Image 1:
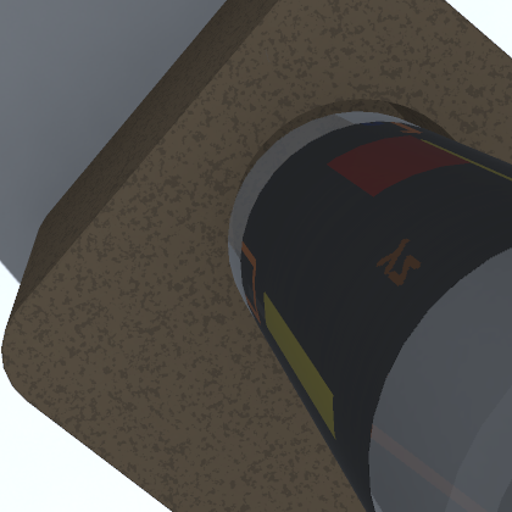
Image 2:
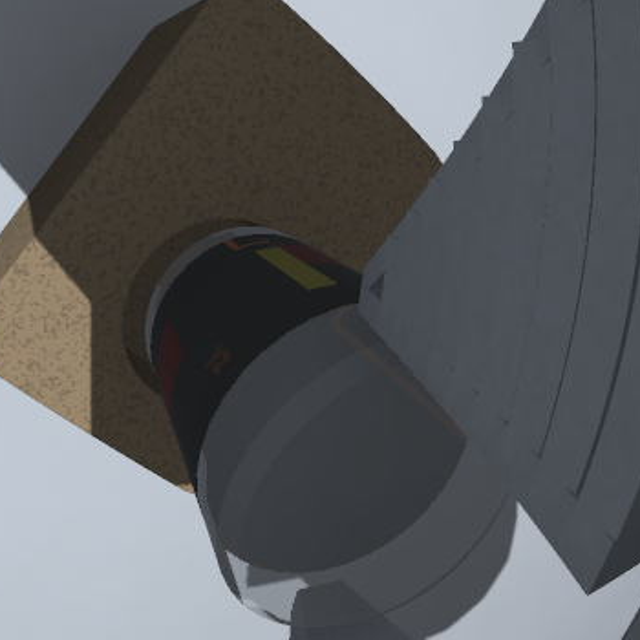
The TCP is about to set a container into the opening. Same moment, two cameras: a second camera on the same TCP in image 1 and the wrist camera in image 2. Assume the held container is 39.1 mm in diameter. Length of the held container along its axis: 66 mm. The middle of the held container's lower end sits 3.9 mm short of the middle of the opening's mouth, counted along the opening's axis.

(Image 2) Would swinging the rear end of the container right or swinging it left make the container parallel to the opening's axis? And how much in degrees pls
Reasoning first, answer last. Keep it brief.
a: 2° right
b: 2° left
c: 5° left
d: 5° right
Leading end at (239, 321)
50 mm back along its center line: (340, 442)
If it were straight, that would be at (369, 440)
The difference has a component of 29.2 px left
At about 6.46 px/mm, that's 29.2 / 6.46 = 4.5 mm
Its rear end leans asin(4.5 / 50) = 5° that way, so its leading end points right
Answer: d
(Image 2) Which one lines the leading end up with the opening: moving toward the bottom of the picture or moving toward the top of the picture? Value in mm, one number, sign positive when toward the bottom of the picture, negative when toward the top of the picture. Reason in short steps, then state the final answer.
Leading end at (239, 321), opening at (219, 317)
Gap along the axis ≈ 3.9 mm
Pushed straight in, it lands at (233, 315)
Its miss has a component of 1.0 px toward the top of the picture
Scale that way ≈ 4.66 px/mm
Offset = 1.0 / 4.66 = 0.2 mm
Answer: 0.2
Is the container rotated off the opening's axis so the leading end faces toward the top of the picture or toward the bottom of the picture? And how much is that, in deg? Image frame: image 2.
0°
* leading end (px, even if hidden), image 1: (346, 230)
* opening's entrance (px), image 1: (357, 222)
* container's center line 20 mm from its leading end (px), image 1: (407, 283)
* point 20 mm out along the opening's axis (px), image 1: (405, 270)
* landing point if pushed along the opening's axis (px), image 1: (339, 222)
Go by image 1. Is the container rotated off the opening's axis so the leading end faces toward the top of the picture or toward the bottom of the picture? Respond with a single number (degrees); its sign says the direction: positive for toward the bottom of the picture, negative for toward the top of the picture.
-1
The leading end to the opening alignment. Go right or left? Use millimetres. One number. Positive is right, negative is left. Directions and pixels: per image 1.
3.0
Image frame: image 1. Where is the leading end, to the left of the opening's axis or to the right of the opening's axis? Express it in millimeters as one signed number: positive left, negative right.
3.0
